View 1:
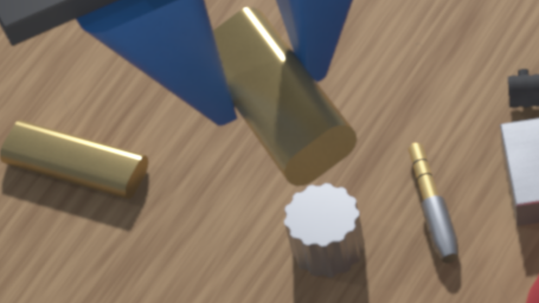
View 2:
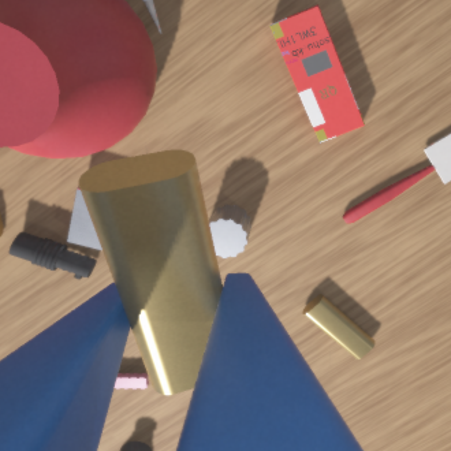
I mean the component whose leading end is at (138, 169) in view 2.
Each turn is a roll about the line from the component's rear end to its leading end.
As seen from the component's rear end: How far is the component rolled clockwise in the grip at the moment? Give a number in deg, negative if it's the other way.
16
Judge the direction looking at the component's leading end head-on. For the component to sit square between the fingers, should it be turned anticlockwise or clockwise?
Clockwise
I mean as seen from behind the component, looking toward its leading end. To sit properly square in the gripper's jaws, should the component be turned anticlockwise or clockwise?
Anticlockwise
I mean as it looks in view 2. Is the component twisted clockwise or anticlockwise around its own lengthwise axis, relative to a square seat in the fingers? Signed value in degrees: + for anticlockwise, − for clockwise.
16
